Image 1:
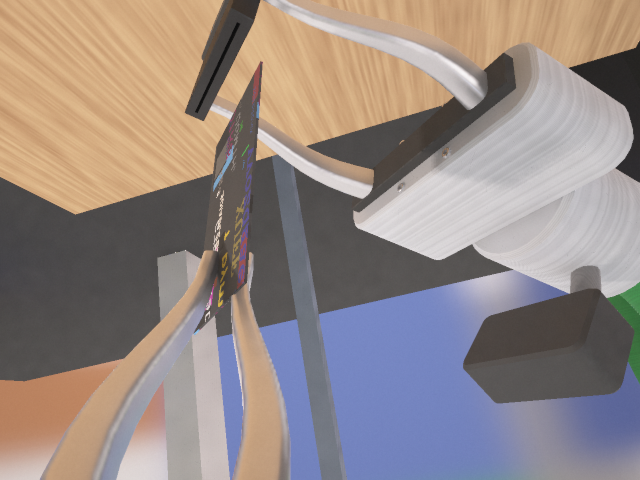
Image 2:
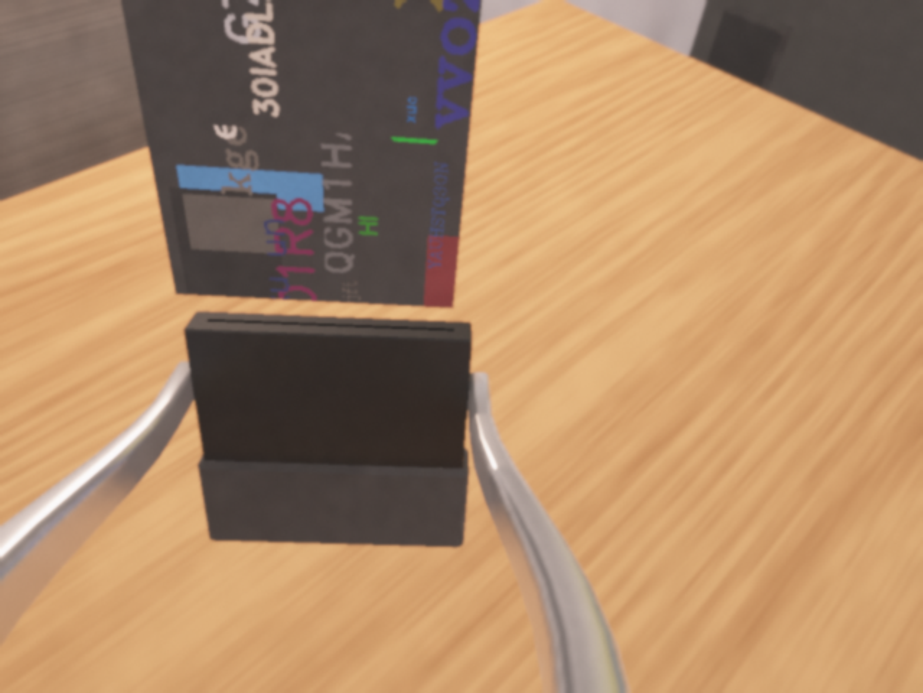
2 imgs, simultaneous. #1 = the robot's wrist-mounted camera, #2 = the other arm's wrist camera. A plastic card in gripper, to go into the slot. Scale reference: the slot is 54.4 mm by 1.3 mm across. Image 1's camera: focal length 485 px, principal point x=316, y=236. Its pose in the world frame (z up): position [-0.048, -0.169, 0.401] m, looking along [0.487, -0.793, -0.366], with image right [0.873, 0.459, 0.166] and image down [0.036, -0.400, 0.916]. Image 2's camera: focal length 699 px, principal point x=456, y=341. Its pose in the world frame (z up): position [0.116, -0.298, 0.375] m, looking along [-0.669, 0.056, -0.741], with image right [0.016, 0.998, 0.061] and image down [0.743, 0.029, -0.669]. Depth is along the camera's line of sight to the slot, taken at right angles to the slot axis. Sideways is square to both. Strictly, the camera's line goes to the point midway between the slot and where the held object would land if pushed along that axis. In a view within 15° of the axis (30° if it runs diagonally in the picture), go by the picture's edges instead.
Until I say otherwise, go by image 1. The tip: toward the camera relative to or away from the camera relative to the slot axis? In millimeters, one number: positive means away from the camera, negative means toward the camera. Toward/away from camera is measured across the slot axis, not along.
2

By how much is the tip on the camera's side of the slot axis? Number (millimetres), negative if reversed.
-2

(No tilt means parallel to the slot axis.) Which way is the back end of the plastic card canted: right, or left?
It's canted right.

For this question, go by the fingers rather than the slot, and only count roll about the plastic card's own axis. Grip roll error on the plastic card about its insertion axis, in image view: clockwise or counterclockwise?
clockwise

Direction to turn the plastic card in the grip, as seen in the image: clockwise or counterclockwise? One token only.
counterclockwise

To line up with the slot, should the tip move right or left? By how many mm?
12 mm left

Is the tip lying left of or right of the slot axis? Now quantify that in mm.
12 mm right
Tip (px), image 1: x=237, y=108
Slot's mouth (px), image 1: x=215, y=72
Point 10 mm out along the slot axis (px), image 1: x=209, y=90
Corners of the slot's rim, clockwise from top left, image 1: x=236, y=23, x=239, y=25, x=198, y=112, x=195, y=110
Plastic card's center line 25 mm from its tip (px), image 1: x=232, y=158
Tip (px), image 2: x=316, y=300
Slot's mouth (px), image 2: x=331, y=325
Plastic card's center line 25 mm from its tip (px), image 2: x=311, y=182
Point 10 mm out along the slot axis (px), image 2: x=330, y=283
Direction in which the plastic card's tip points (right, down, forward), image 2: [-0.08, 0.80, 0.59]
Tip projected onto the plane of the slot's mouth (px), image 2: x=319, y=353
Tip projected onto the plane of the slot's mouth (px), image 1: x=243, y=87

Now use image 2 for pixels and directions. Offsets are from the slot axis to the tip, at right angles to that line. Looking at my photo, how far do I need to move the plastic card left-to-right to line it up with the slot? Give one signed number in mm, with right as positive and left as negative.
+3 mm

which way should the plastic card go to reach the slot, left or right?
right
